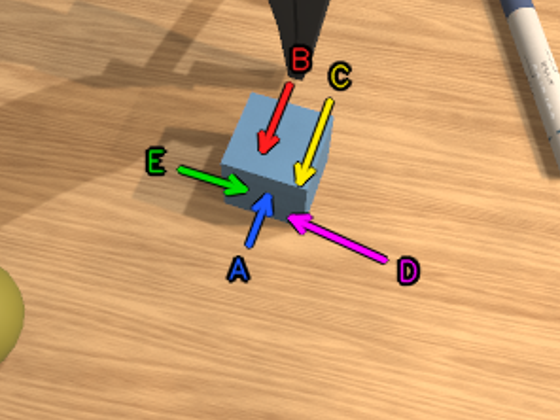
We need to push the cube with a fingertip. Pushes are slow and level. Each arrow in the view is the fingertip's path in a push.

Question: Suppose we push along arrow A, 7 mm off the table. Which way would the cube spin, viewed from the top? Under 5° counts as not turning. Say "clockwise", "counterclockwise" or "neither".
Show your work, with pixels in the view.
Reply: The push goes from [248, 245] to [267, 196].
In the view, it goes mostly up.
The center of mass is at [277, 161]. Projected to the push's height, it's at [277, 174].
The push's line passes through the center of mass.
Pushing up, through the center of mass, slides it with almost no turn.
Answer: neither
